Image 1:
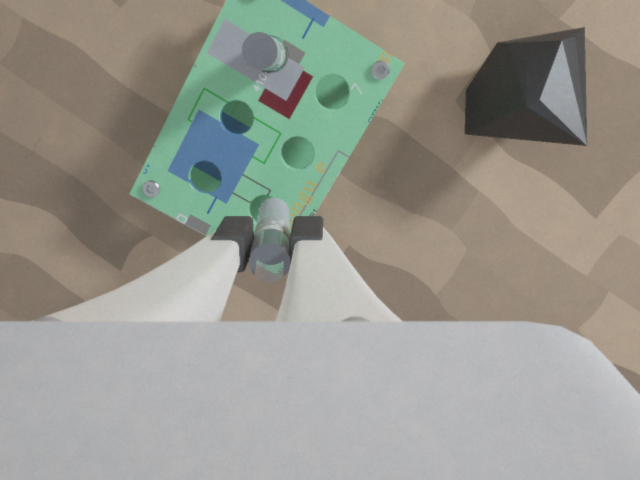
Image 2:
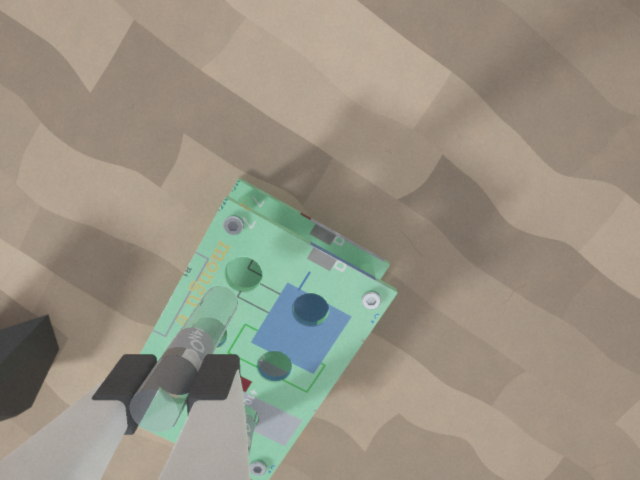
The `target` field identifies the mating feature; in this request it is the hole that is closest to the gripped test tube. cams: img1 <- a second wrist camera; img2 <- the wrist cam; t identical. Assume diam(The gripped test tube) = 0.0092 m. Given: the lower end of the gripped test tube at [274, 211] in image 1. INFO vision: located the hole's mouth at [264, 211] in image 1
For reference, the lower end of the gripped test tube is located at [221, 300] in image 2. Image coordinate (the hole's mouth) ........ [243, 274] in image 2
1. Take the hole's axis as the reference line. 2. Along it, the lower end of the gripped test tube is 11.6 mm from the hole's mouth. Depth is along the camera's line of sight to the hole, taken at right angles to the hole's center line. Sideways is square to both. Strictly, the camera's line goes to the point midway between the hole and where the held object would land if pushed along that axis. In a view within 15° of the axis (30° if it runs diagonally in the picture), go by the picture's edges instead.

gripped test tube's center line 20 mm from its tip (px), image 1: [272, 229]
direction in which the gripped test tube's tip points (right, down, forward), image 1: [-0.08, -0.28, 0.96]
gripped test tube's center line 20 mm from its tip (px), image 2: [198, 337]
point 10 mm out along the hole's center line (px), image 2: [238, 289]
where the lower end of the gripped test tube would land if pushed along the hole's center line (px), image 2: [229, 282]
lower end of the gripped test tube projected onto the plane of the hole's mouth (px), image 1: [277, 203]
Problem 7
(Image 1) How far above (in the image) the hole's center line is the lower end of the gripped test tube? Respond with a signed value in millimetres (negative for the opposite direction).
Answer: +3
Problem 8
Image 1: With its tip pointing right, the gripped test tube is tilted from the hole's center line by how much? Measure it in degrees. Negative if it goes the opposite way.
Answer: -4
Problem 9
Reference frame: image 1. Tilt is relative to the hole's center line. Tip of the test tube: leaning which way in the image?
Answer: Left
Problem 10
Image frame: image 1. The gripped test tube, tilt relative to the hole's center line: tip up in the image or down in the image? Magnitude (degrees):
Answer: 0 degrees
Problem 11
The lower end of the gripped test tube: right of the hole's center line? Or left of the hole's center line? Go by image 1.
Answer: right
